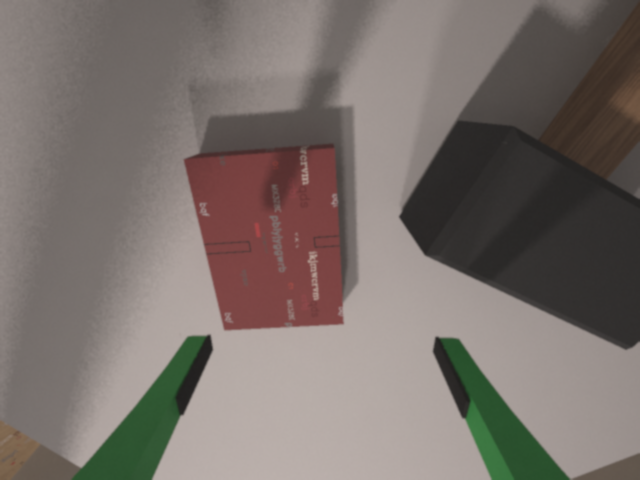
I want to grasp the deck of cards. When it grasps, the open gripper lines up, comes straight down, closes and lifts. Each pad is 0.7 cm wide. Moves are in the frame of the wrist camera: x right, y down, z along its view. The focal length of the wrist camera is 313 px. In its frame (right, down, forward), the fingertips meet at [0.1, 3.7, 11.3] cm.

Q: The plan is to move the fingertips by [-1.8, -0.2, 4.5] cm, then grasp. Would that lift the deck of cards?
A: No.
